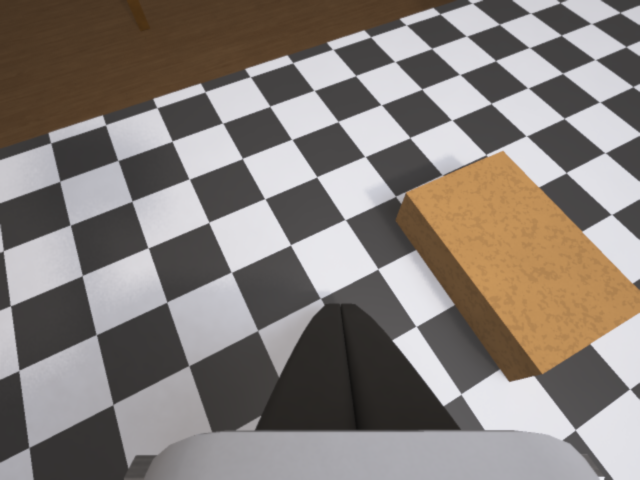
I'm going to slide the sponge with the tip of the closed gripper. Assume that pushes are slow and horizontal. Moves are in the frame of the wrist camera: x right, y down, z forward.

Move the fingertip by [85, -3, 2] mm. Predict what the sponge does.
It slides, and turns counterclockwise by about 30° (seen from above).
